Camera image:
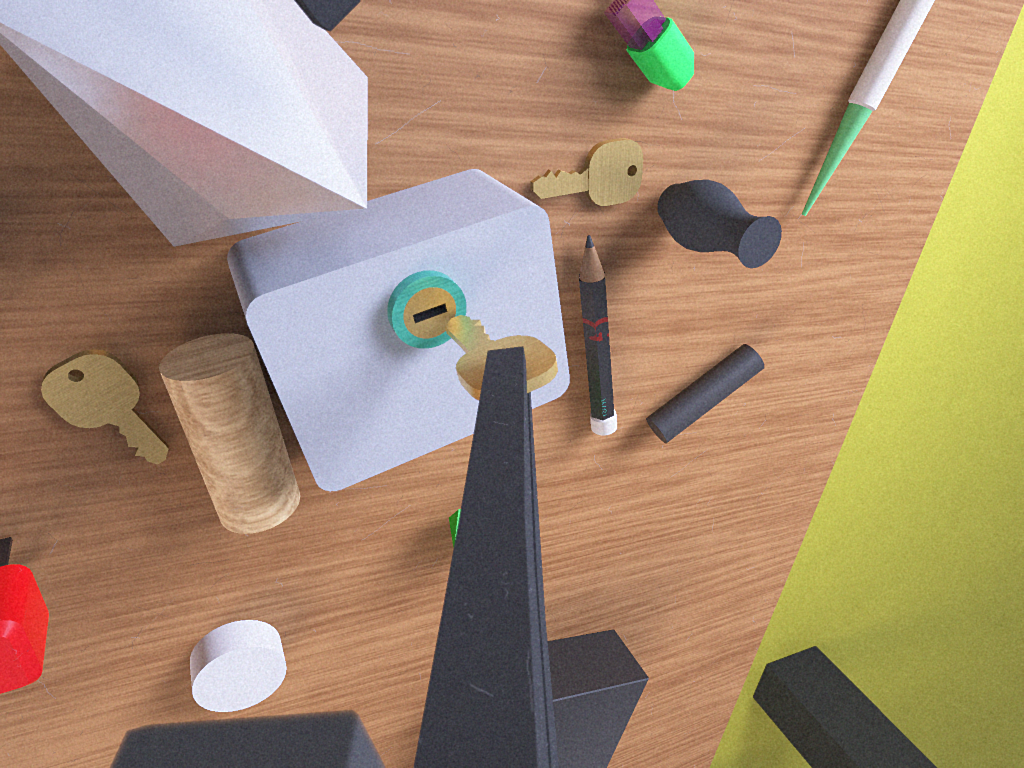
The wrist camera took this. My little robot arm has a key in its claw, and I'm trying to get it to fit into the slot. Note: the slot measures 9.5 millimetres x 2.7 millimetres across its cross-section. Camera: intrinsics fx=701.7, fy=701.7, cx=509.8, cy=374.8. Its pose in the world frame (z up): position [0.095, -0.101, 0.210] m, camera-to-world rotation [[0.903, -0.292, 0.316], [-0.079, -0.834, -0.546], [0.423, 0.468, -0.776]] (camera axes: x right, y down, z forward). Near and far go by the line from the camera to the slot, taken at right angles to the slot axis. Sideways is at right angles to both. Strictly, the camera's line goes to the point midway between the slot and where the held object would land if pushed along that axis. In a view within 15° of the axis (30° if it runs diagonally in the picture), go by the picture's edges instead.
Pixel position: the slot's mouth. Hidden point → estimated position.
[430, 313]

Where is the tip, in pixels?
[456, 320]

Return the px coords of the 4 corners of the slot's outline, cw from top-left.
[412, 314], [445, 303], [447, 311], [414, 323]

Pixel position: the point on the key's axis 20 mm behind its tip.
[486, 347]

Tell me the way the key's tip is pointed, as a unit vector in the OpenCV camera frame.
[-0.43, -0.41, 0.81]

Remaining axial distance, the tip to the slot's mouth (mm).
2 mm

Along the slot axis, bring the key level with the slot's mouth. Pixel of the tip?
[454, 317]

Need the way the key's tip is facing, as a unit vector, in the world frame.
[-0.01, -0.06, -1.00]

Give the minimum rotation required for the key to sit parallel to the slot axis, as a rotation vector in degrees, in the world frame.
[4, -1, 0]

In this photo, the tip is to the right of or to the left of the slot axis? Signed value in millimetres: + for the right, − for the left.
4

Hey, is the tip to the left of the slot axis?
No

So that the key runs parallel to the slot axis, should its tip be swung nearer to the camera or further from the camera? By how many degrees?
3° nearer

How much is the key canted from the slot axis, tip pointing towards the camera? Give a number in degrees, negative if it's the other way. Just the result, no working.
-3

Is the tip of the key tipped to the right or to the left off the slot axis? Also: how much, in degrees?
2° left

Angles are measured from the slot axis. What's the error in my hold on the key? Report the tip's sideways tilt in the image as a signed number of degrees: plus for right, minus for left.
-2°

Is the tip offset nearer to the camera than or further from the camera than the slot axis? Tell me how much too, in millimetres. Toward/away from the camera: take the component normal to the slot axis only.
6 mm further

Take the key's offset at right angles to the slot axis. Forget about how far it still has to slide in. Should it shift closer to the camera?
Yes
